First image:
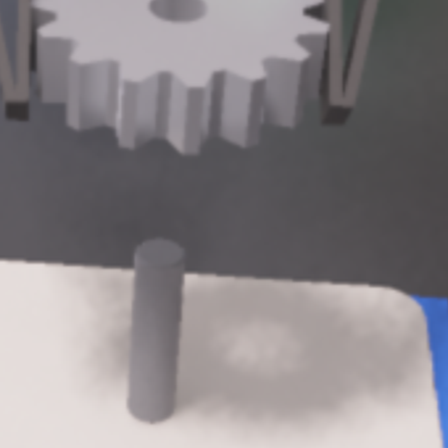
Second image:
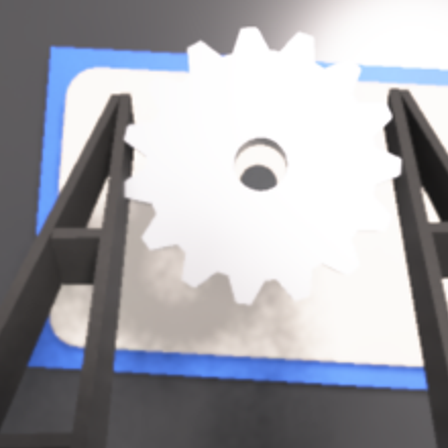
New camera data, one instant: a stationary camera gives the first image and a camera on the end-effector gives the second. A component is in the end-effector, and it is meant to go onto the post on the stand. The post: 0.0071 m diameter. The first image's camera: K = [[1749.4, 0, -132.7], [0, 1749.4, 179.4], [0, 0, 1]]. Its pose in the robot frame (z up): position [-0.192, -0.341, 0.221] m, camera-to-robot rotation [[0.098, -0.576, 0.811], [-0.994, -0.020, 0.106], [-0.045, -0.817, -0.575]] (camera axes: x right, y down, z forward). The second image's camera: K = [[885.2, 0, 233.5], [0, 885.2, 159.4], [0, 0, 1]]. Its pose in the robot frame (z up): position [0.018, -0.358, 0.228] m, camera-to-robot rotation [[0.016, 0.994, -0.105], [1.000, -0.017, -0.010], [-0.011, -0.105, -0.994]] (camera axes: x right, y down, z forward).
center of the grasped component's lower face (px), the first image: (173, 72)
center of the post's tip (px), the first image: (160, 252)
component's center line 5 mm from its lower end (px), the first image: (176, 39)
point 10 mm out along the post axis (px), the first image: (164, 194)
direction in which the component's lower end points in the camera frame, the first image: [0.04, 0.81, 0.58]
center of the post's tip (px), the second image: (258, 183)
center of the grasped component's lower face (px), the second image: (260, 171)
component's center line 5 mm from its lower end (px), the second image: (260, 167)
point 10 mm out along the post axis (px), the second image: (259, 178)
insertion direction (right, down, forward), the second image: [0.01, 0.11, 0.99]
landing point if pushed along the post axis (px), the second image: (257, 186)
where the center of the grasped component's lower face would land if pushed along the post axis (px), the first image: (161, 249)
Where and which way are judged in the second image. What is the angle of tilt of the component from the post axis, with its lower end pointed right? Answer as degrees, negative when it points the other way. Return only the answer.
1
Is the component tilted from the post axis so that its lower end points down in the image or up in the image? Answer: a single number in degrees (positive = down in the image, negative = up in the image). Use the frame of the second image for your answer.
1
